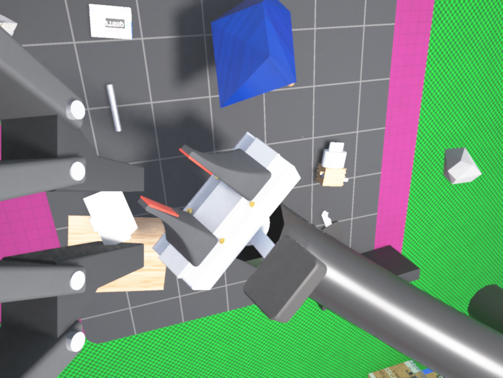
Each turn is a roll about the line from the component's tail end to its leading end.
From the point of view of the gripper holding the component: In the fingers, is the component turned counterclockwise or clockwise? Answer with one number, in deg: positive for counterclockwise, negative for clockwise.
22.4
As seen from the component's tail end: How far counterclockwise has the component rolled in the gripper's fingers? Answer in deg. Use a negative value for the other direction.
22.4
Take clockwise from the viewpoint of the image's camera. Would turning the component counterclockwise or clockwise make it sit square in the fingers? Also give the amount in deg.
22.4 degrees clockwise
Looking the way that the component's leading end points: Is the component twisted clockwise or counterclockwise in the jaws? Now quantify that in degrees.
22.4 degrees counterclockwise
